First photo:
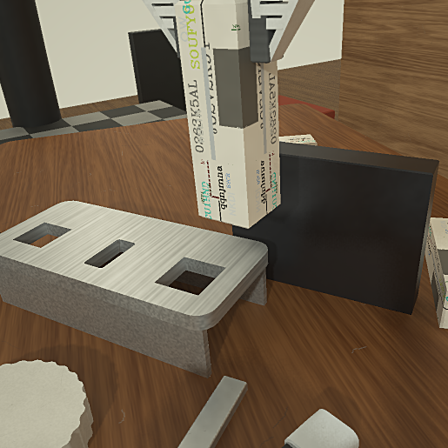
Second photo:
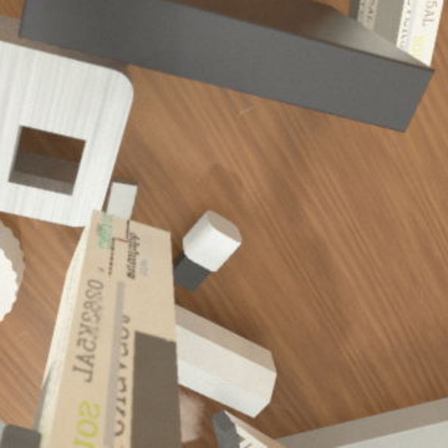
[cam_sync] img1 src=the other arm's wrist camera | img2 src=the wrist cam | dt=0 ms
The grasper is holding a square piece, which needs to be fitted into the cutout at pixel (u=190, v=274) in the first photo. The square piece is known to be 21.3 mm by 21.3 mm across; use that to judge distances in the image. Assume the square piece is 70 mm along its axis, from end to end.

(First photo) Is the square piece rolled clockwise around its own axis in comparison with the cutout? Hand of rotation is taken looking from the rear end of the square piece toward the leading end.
Yes

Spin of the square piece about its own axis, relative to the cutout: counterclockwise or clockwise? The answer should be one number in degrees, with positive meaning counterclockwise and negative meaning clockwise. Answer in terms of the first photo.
-5.3

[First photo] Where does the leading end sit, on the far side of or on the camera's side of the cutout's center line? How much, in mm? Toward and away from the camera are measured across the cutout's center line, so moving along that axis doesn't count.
Camera's side, 15 mm

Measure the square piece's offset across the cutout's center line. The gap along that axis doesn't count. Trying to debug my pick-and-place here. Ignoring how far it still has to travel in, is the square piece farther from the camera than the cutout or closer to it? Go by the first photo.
Closer

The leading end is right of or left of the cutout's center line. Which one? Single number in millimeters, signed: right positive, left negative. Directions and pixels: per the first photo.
21

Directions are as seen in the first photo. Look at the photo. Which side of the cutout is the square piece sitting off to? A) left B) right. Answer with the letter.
B

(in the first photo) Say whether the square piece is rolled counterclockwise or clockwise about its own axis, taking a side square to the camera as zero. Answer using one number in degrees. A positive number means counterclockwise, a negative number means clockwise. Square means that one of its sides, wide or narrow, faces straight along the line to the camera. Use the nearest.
-35.5

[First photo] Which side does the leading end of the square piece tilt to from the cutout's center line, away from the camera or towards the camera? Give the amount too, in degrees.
Towards, 0.6 degrees

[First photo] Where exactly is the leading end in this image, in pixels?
(240, 211)

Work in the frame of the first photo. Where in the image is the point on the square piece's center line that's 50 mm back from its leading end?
(230, 67)

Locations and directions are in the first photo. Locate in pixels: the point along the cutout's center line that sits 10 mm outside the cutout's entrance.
(188, 254)

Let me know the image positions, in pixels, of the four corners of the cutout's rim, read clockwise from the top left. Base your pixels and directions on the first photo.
(154, 282), (184, 256), (226, 267), (198, 295)

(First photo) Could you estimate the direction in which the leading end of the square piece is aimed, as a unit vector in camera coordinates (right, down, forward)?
[0.05, 0.87, 0.48]

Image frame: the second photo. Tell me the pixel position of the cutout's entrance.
(46, 161)

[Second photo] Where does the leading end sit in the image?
(118, 249)

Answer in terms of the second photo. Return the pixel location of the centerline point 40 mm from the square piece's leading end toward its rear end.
(105, 390)

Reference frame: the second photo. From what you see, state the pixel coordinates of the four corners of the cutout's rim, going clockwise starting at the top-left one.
(19, 124), (86, 140), (72, 196), (7, 182)

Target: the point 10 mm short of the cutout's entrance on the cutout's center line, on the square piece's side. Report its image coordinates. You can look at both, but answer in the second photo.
(40, 178)

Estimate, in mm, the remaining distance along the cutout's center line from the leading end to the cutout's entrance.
35 mm

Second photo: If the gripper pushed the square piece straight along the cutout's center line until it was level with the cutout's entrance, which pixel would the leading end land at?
(123, 179)

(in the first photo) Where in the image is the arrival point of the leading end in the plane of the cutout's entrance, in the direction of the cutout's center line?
(245, 289)

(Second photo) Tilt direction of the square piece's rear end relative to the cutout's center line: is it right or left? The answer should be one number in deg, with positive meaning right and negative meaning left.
-0.7
